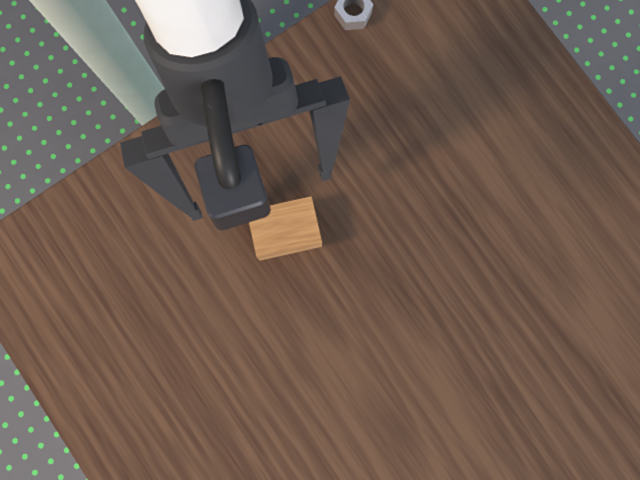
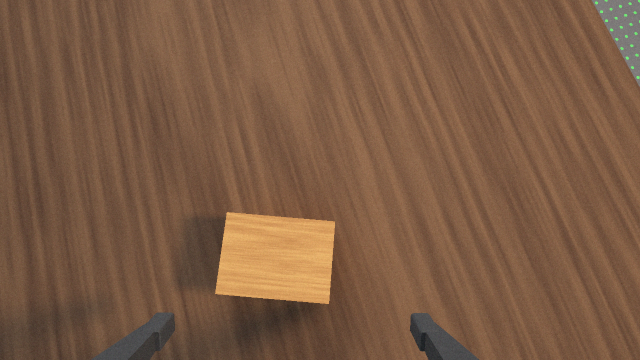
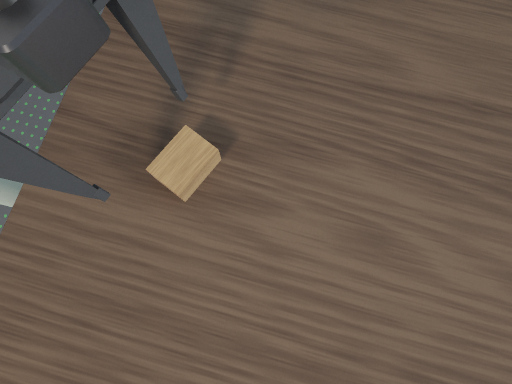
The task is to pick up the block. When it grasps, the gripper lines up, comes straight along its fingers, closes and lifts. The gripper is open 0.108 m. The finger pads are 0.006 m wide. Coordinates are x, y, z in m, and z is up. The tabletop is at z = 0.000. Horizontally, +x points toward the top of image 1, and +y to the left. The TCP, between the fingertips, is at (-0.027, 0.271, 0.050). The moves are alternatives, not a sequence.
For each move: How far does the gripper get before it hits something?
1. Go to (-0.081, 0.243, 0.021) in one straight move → All the way
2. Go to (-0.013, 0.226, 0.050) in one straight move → All the way
